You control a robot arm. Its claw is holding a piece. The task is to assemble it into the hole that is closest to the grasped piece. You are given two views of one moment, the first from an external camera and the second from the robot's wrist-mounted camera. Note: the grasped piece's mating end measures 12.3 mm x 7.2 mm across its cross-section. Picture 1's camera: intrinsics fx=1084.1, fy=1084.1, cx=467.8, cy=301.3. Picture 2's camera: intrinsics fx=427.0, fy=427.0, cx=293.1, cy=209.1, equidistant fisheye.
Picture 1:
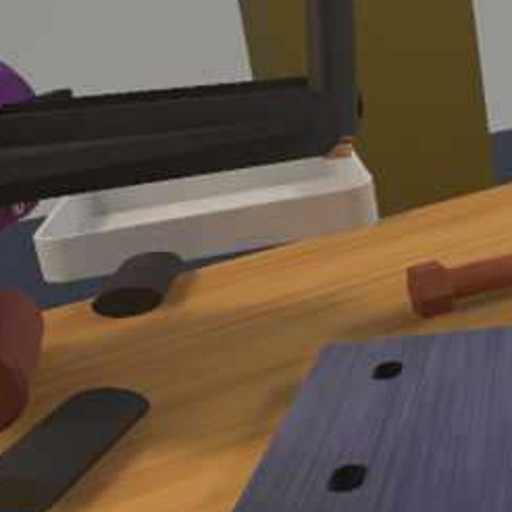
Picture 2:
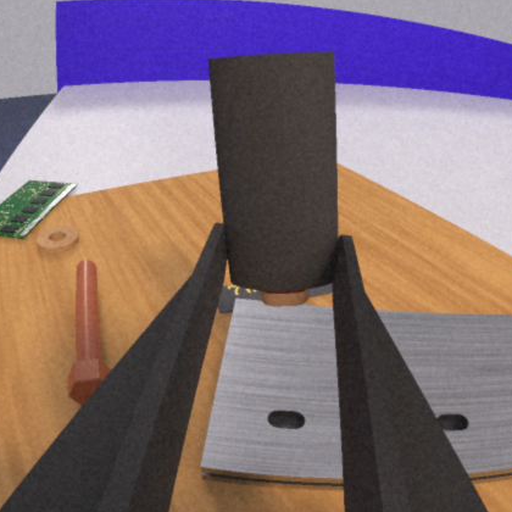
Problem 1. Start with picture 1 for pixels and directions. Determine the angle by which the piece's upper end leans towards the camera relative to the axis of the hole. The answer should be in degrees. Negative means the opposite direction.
-7
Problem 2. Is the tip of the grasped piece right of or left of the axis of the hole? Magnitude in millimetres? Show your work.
Lower end at [336, 157], hole at [387, 370]
Gap along the axis ≈ 58.1 mm
Pushed straight in, it lands at [371, 365]
Its miss has a component of 14.8 px left
Scale that way ≈ 3.68 px/mm
Offset = 14.8 / 3.68 = 4.0 mm
Answer: left, 4.0 mm
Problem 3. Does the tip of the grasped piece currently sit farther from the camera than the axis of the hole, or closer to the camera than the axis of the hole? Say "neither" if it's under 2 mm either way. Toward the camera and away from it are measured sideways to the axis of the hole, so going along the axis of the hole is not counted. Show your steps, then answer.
Picture 1: lower end at [336, 157], hole at [387, 370]
Picture 2: lower end at [285, 298], hole at [286, 419]
Let g be the gap along the axis, d the offset away from picture 1's camera, and s the offset to the right in picture 1
s ≈ -4.0 mm
In picture 1 it looks 56.4 mm out along the axis: 0.93 g + 0.36 d = 56.4
In picture 2 it looks -4.6 mm across the axis (right is positive): -0.96 d - 0.28 s = -4.6
Solving: g = 58.3 mm, d = 6.0 mm
Answer: farther
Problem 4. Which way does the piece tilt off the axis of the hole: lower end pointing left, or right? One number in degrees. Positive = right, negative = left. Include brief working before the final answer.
Lower end at [336, 157]
30 mm back along its center line: [331, 38]
If it were straight, that would be at [316, 39]
The difference has a component of 15.1 px right
At about 3.99 px/mm, that's 15.1 / 3.99 = 3.8 mm
Its upper end leans asin(3.8 / 30) = 7° that way, so its lower end points left
Answer: -7
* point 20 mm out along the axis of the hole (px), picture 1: [376, 300]
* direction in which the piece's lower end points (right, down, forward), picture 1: [0.02, 0.98, 0.18]
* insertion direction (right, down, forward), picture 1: [0.13, 0.94, 0.31]
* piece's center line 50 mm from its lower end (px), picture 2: [272, 92]
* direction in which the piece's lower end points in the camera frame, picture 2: [0.05, 0.94, 0.35]
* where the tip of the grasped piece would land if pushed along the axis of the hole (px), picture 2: [271, 430]
